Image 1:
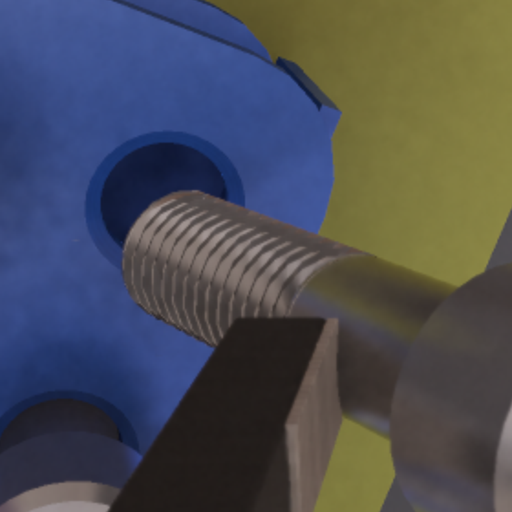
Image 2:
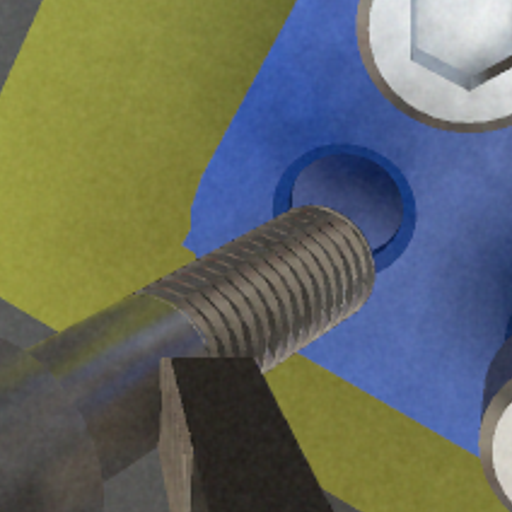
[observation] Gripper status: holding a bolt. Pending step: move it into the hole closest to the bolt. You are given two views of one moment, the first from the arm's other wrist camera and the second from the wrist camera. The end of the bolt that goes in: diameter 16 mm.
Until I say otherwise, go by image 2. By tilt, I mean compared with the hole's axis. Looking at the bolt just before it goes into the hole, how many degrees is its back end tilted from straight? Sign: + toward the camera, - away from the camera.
-9°
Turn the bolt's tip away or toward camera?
away
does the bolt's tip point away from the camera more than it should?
no
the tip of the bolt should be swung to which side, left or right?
left
